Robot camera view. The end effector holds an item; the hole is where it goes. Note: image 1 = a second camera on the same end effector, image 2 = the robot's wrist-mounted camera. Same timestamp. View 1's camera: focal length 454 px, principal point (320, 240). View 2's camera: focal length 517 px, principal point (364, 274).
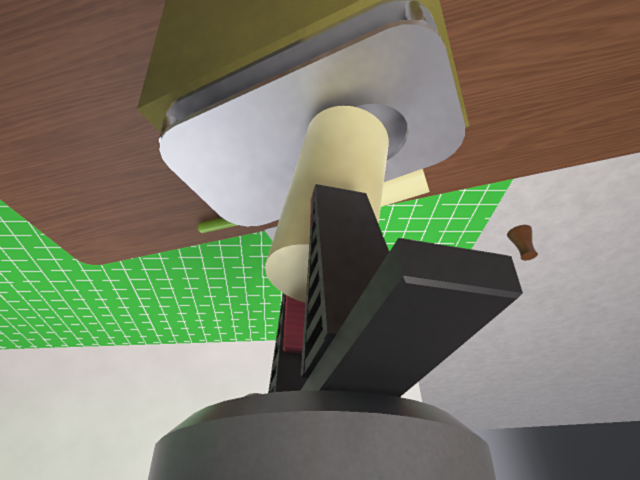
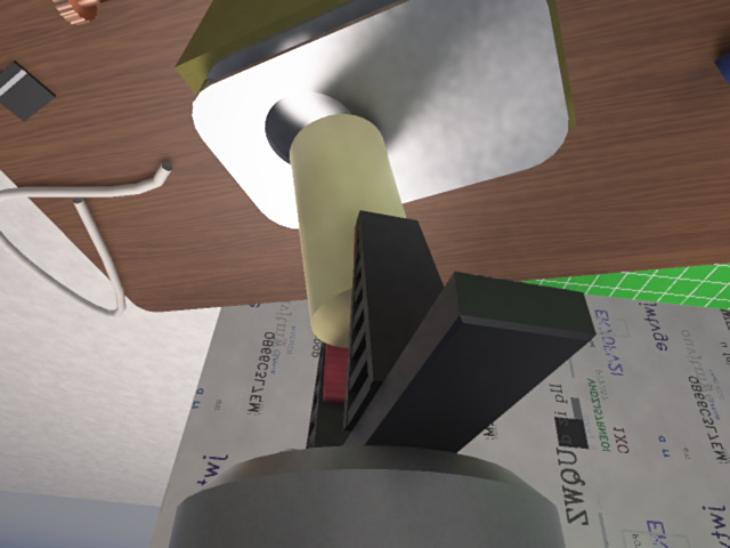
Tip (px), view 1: (347, 141)
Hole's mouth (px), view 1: (367, 137)
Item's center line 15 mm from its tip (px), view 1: (340, 170)
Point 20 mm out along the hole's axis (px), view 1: (375, 178)
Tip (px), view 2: (337, 154)
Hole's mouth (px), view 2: (312, 135)
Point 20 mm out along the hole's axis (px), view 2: (302, 179)
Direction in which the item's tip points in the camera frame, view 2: [-0.17, -0.80, 0.58]
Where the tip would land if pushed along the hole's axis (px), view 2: (339, 144)
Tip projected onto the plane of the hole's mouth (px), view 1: (345, 132)
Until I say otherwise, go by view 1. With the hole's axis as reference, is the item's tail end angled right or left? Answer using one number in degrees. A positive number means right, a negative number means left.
-13
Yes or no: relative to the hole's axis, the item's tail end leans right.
No
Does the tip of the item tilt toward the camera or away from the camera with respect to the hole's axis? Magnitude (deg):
6° away
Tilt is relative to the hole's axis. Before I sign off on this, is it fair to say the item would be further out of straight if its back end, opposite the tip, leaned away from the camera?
No
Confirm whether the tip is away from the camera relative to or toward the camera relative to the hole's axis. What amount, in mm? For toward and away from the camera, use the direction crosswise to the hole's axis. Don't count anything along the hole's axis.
4.4 mm toward
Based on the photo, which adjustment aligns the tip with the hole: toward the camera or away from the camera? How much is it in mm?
4.4 mm away
